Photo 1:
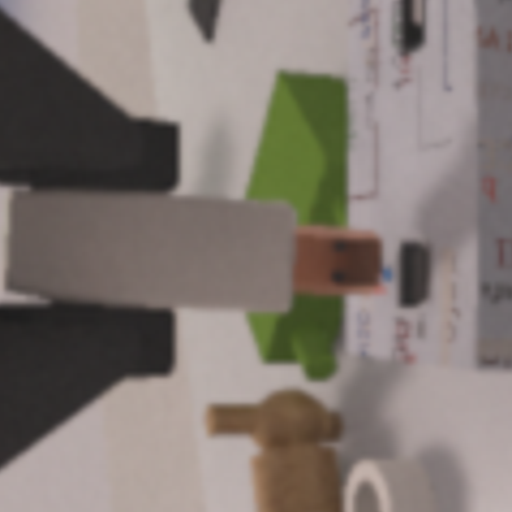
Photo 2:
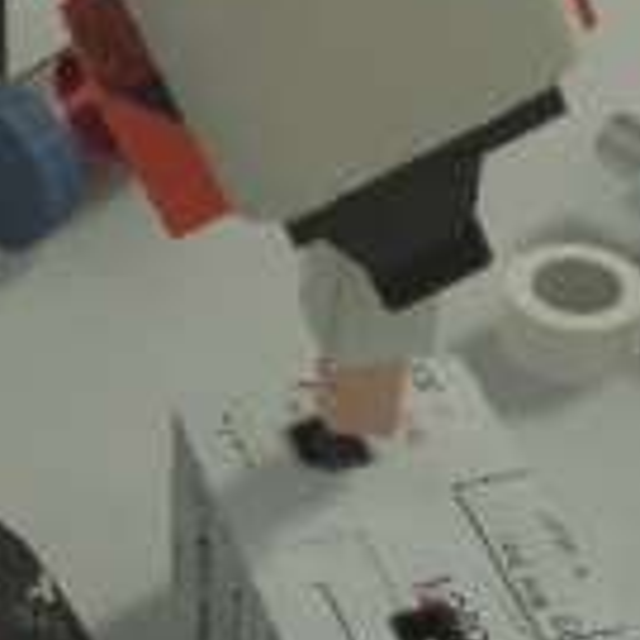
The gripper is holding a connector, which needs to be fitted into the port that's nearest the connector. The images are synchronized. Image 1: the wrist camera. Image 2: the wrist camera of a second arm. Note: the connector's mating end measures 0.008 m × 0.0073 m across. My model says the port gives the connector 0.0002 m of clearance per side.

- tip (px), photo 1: (370, 263)
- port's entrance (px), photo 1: (413, 274)
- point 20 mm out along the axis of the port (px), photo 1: (258, 271)
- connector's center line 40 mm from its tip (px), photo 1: (40, 242)
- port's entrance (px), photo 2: (327, 441)
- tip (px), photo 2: (353, 412)
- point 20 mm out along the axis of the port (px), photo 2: (338, 297)
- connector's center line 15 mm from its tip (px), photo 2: (367, 305)
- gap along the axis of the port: 4.7 mm
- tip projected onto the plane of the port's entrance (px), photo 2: (350, 445)
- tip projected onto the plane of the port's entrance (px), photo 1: (405, 264)
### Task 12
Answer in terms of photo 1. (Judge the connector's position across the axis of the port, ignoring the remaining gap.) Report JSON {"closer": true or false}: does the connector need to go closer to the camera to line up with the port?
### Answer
{"closer": true}
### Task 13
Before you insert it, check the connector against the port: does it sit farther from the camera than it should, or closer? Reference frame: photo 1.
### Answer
Farther
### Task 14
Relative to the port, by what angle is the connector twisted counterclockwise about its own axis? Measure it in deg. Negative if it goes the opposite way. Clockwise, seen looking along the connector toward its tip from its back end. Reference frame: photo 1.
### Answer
-2
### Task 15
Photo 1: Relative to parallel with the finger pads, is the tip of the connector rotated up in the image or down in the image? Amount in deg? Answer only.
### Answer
down, 2°
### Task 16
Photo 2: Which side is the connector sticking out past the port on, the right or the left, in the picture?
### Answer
right
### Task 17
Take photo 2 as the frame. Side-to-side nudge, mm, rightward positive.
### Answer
-2.5 mm
